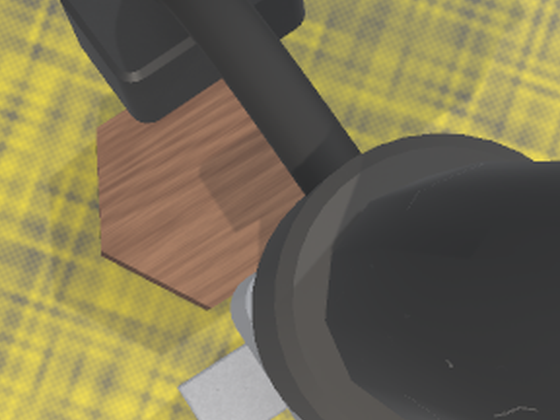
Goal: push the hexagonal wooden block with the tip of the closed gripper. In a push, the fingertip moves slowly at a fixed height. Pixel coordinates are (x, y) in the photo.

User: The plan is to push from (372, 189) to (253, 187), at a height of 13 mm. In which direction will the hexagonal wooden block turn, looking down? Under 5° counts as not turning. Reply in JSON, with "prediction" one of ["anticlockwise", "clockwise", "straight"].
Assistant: {"prediction": "straight"}
